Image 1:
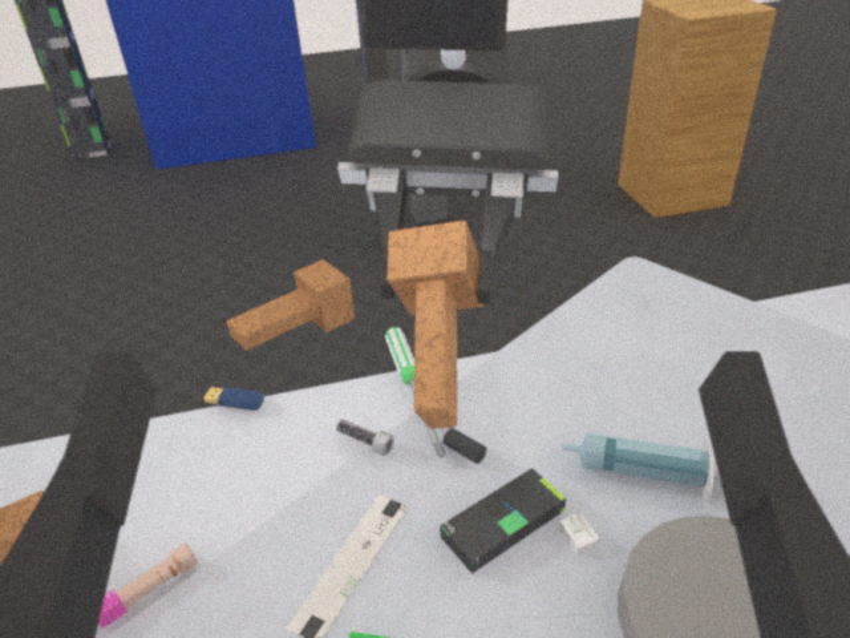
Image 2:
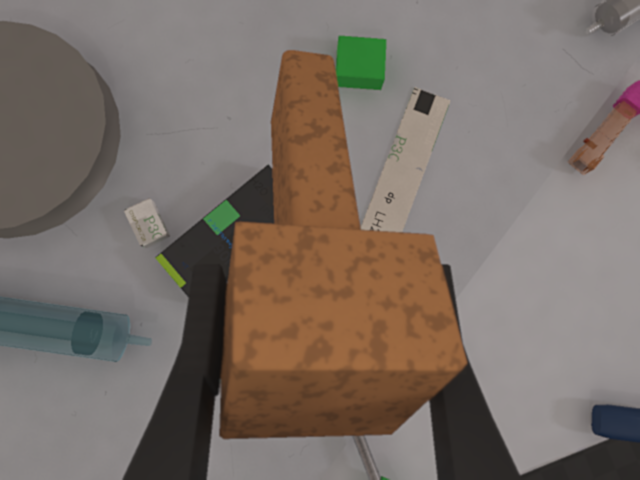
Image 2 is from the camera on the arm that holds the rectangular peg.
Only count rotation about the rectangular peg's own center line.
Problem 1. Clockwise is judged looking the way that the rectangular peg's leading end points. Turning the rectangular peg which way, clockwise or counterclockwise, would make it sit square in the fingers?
counterclockwise
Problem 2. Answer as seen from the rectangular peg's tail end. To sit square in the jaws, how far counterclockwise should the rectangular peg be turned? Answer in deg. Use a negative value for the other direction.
12.1
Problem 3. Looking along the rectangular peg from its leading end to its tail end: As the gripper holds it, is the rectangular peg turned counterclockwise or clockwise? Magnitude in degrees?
counterclockwise, 12.1°
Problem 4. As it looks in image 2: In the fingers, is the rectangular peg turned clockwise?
yes
